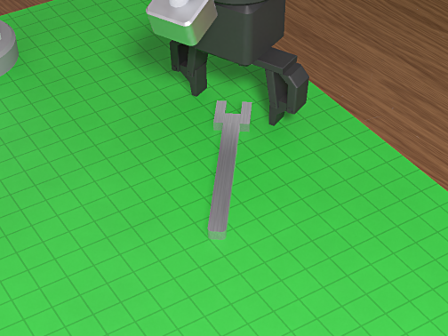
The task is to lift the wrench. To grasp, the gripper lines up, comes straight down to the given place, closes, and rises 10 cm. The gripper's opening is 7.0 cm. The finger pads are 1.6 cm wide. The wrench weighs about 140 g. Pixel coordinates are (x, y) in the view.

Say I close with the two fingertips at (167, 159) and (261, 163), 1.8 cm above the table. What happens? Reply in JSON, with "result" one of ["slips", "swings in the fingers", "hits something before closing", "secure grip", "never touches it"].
{"result": "never touches it"}
